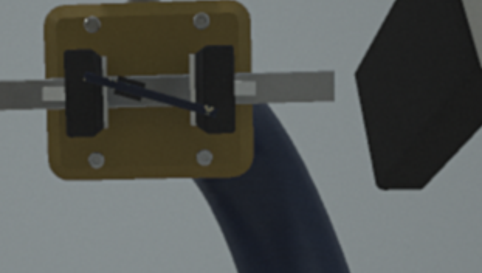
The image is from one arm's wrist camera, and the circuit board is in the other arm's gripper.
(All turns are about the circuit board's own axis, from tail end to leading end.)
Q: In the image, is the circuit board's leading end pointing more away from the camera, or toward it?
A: Toward
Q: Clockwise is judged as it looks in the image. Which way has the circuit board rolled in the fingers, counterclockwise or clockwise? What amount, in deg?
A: 17° clockwise
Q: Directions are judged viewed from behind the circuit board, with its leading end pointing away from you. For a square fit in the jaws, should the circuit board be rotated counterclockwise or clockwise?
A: Clockwise
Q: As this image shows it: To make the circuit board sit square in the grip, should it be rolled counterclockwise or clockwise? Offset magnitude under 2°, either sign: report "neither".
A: Counterclockwise
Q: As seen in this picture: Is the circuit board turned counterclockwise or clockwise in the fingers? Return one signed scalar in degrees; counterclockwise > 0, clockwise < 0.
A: -17
